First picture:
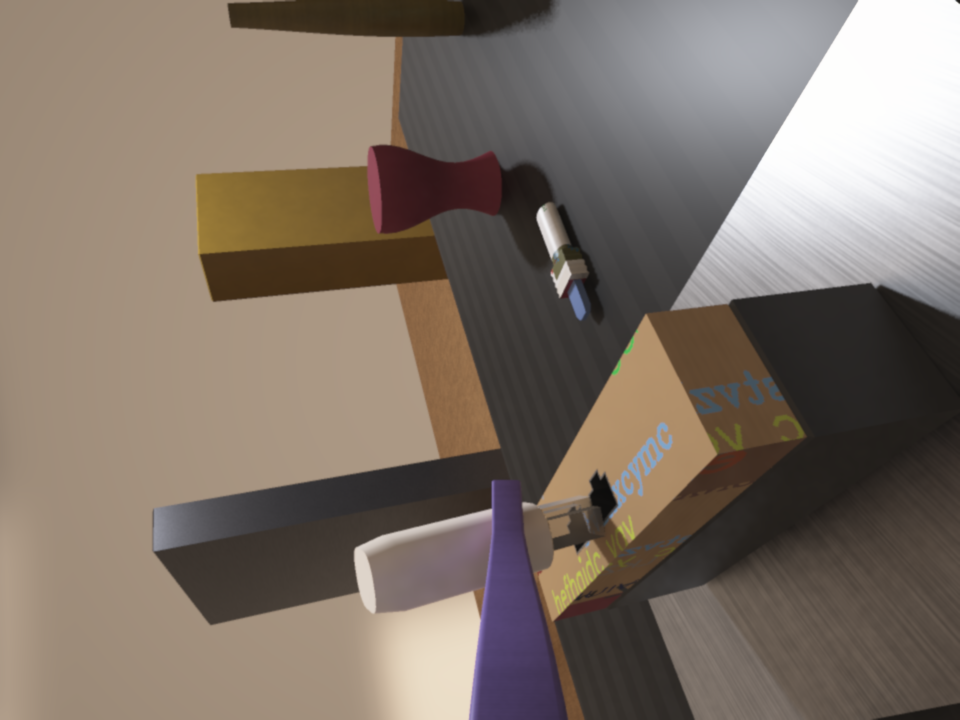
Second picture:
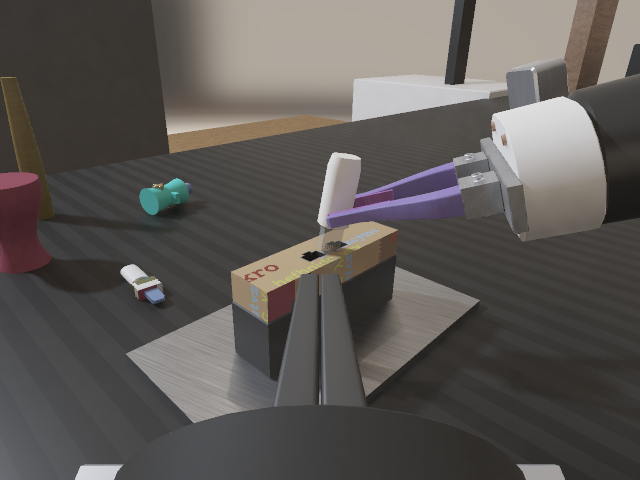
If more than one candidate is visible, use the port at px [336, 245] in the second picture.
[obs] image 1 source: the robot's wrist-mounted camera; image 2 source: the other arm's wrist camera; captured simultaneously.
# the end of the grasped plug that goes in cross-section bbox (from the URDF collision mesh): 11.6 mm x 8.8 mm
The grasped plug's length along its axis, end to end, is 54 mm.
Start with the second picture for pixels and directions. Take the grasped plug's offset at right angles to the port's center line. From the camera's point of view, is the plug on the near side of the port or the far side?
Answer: The near side.
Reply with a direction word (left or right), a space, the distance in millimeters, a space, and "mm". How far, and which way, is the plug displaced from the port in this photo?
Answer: left 4.6 mm
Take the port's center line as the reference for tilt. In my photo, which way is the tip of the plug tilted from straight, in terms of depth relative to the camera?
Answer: Toward the camera
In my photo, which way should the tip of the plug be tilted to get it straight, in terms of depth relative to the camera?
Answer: Away from the camera
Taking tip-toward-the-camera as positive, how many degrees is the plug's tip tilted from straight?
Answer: 2 degrees
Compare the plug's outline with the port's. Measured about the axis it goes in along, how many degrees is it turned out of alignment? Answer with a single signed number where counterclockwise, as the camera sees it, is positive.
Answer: -28 degrees
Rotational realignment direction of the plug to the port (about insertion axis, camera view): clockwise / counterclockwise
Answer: counterclockwise
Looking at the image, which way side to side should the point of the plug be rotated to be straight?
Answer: Right
